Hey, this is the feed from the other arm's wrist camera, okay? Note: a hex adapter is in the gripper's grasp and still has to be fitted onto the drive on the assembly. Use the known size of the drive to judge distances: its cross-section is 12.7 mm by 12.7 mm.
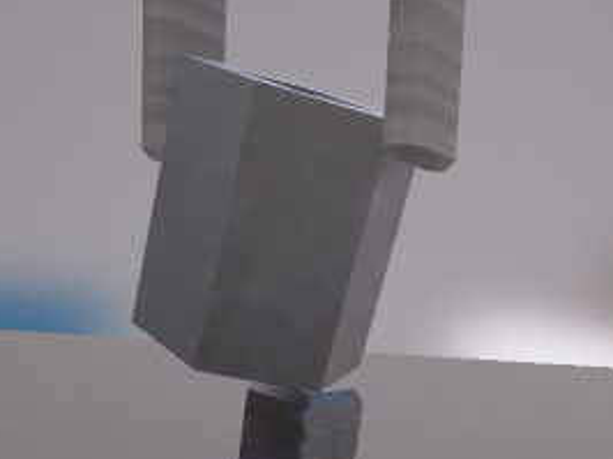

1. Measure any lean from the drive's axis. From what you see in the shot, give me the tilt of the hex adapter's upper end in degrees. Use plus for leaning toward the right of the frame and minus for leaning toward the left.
6°
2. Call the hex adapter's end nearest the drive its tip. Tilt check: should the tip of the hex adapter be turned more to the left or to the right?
right
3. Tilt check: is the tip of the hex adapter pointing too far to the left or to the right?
left
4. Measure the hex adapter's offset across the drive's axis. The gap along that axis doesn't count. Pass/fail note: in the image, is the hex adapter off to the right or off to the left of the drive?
Off to the left
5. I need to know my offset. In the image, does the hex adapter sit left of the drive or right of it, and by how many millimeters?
Left of it, 9 mm
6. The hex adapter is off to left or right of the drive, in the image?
Left
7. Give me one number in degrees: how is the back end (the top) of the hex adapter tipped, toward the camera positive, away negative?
+7°
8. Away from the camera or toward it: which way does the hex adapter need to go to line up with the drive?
away
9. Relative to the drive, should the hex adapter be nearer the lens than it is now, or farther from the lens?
Farther
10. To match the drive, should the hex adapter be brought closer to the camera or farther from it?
Farther
